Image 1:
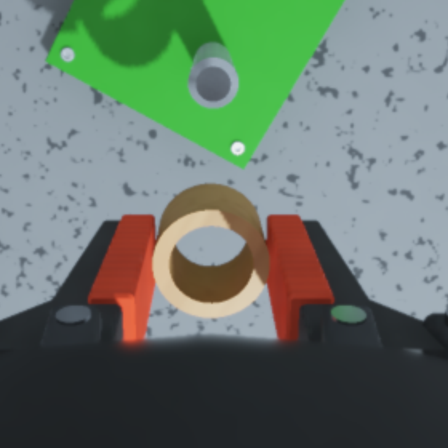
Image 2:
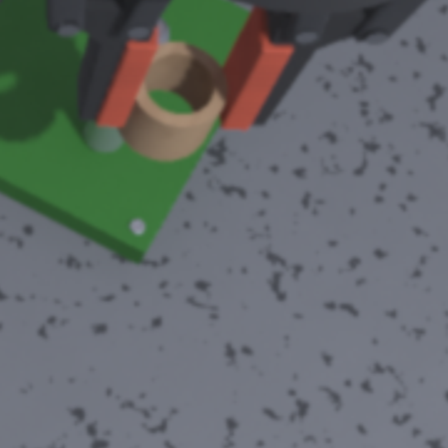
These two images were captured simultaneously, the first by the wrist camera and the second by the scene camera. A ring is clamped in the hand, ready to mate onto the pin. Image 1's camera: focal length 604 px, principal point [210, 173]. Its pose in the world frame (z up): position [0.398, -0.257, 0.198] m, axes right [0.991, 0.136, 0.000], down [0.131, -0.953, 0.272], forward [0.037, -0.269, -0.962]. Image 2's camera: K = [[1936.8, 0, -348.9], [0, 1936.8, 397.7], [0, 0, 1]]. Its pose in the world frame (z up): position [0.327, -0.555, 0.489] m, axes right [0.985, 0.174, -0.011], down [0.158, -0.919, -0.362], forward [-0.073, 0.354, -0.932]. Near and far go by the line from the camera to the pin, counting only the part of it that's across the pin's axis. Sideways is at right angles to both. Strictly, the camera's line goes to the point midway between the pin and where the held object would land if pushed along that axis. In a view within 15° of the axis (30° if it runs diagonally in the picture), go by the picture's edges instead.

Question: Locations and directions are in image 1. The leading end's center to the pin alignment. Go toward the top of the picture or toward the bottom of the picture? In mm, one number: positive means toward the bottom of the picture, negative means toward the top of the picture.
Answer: -31.2
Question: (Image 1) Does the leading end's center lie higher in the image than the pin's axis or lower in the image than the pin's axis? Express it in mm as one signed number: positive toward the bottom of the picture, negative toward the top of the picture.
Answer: 31.2
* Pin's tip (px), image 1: [213, 84]
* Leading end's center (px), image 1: [210, 231]
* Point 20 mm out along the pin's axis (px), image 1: [213, 98]
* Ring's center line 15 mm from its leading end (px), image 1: [211, 260]
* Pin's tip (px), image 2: [149, 28]
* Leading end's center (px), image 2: [161, 119]
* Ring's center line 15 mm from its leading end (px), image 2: [177, 88]
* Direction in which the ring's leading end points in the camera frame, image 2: [0.00, 0.35, 0.94]
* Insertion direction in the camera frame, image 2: [0.01, 0.36, 0.93]
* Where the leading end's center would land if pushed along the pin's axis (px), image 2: [153, 136]
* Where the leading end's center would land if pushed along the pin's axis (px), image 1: [210, 218]
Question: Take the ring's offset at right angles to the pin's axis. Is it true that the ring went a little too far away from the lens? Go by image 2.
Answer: No
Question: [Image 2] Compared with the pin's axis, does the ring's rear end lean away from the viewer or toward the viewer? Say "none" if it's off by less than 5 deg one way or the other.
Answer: none
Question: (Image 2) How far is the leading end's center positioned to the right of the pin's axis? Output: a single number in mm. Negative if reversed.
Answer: 11.8
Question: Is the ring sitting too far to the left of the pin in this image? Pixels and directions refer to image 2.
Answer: No
